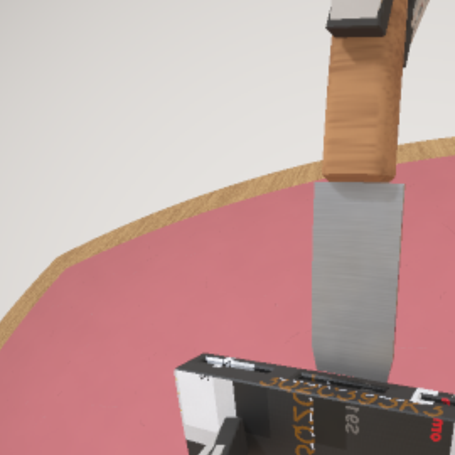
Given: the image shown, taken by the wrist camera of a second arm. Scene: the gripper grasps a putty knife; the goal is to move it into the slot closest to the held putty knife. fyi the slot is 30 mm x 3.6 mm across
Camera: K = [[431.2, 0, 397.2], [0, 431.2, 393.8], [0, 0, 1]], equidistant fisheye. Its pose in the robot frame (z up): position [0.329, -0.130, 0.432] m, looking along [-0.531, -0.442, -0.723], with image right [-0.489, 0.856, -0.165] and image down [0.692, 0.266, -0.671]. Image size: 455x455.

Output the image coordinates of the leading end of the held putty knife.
(350,376)
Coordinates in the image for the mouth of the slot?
(340,382)
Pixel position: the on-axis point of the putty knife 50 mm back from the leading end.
(356,215)
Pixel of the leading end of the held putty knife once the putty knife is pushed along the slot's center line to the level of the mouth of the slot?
(350,384)
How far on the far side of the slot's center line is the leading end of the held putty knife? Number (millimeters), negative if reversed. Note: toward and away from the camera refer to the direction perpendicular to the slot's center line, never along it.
-1.5
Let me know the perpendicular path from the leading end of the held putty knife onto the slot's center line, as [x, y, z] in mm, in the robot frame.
[0.7, -3.6, 0.3]
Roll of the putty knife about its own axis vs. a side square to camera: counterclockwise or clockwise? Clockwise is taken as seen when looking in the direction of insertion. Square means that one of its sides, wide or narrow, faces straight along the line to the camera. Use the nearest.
Clockwise
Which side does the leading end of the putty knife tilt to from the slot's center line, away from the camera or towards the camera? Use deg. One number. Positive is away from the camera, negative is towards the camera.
0
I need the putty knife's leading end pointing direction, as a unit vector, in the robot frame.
[0.43, 0.00, -0.90]
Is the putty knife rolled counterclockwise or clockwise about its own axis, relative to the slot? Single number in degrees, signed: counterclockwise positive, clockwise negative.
-3
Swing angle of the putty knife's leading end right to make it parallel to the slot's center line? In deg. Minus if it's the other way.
0
